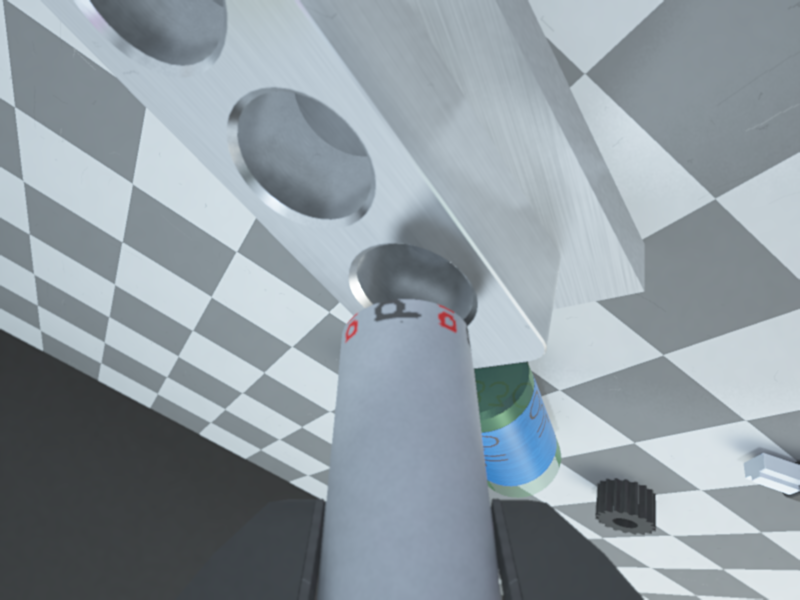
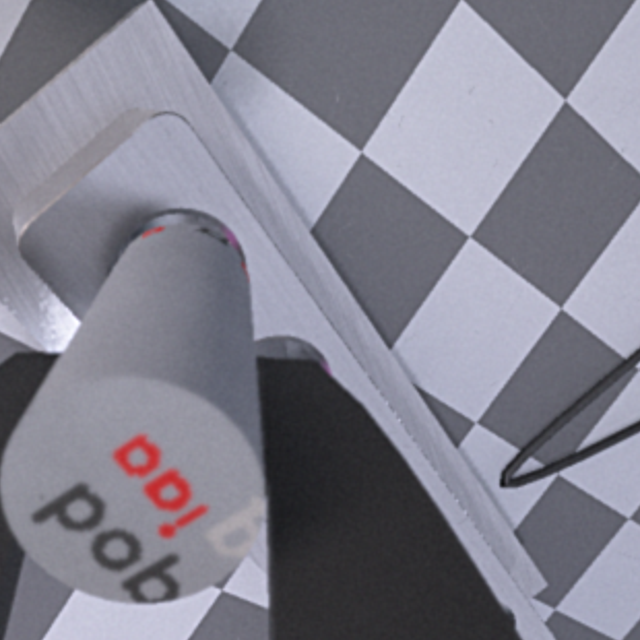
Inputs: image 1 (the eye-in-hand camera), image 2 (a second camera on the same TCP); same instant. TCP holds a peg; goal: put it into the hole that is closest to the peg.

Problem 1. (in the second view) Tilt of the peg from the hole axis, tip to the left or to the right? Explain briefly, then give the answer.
Tip at (181, 292)
50 mm back along its center line: (154, 402)
If it were straight, that would be at (272, 389)
The difference has a component of 113.2 px to the left
At about 7.25 px/mm, that's 113.2 / 7.25 = 15.6 mm
Its tail end leans asin(15.6 / 50) = 18° that way, so its tip points to the right
Answer: right

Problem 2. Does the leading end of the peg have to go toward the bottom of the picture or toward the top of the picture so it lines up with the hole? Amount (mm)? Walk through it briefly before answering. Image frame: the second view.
Tip at (181, 292), hole at (178, 281)
Gap along the axis ≈ 12.3 mm
Pushed straight in, it lands at (167, 277)
Its miss has a component of 4.4 px toward the top of the picture
Scale that way ≈ 4.6 px/mm
Offset = 4.4 / 4.6 = 1.0 mm
Answer: down, 1.0 mm

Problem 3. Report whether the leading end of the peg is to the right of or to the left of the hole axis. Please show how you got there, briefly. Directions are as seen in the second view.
Tip at (181, 292), hole at (178, 281)
Gap along the axis ≈ 12.3 mm
Pushed straight in, it lands at (167, 277)
Its miss has a component of 11.5 px to the left
Scale that way ≈ 4.58 px/mm
Offset = 11.5 / 4.58 = 2.5 mm
Answer: left

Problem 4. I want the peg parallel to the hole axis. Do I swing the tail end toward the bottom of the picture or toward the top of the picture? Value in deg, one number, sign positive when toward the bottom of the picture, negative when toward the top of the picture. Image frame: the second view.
-1
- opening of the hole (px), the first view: (411, 294)
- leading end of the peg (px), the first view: (405, 341)
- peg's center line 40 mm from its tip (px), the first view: (408, 543)
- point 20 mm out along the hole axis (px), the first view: (382, 365)
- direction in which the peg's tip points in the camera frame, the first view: [0.00, -0.75, 0.66]
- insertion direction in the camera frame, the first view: [0.31, -0.73, 0.61]
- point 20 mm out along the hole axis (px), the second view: (204, 307)
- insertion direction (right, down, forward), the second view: [-0.25, -0.36, 0.90]
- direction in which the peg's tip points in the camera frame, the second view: [0.06, -0.39, 0.92]
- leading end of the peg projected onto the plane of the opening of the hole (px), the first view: (421, 299)
